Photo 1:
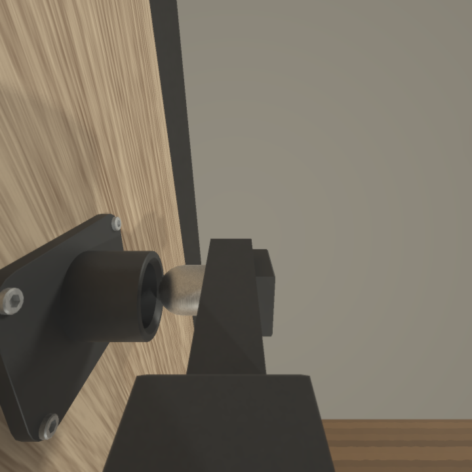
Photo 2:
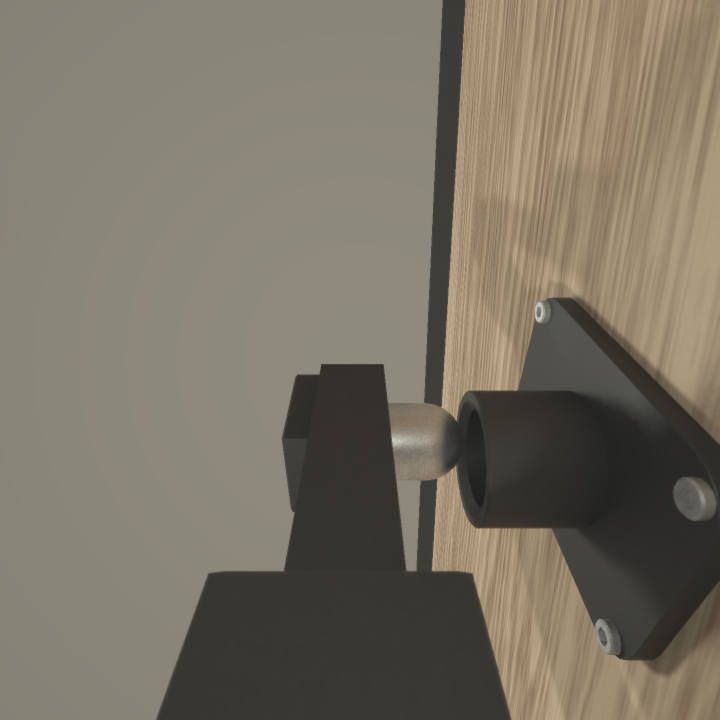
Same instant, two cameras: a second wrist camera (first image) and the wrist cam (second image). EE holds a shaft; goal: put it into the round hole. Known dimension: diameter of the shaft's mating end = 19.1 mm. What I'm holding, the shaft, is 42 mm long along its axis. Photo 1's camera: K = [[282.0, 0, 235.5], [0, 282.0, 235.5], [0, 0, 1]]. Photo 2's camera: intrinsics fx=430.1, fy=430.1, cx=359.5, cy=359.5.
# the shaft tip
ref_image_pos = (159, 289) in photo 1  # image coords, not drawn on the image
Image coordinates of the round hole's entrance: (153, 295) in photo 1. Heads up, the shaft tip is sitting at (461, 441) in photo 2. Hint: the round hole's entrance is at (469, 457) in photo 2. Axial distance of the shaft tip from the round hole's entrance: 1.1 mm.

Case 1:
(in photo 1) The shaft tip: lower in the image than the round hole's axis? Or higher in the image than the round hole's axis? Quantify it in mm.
1.9 mm higher

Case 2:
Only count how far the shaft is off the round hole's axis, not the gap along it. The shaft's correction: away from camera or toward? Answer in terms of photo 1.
Toward the camera.

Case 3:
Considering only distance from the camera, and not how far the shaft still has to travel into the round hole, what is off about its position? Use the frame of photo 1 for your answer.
It is too far from the camera
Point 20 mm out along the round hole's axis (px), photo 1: (207, 295)
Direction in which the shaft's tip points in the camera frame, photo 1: [-1.00, 0.00, 0.00]
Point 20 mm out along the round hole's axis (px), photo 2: (387, 457)
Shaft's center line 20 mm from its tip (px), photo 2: (381, 441)
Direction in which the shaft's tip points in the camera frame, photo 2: [1.00, 0.00, 0.00]
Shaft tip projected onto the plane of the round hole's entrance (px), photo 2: (465, 441)
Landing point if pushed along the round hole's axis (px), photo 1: (157, 289)
